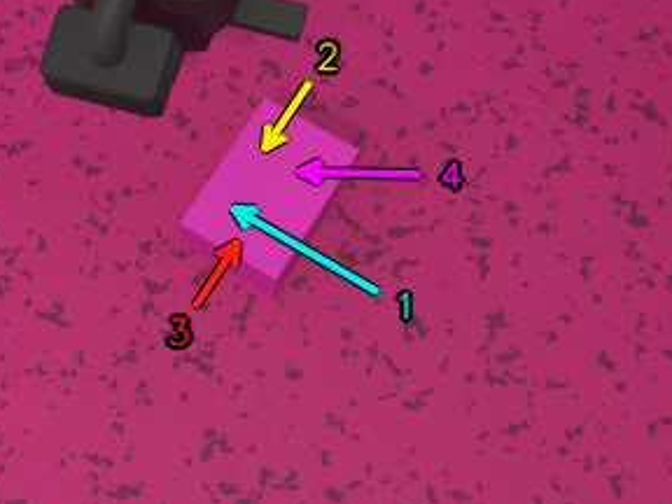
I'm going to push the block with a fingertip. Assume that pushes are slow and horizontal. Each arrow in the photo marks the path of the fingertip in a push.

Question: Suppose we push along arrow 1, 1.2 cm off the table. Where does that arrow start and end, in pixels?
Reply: From [375, 291] to [234, 208]

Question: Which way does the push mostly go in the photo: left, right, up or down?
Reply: left

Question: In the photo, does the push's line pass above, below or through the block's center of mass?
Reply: Below it

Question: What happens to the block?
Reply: It slides, and turns clockwise by about 40° (seen from above).
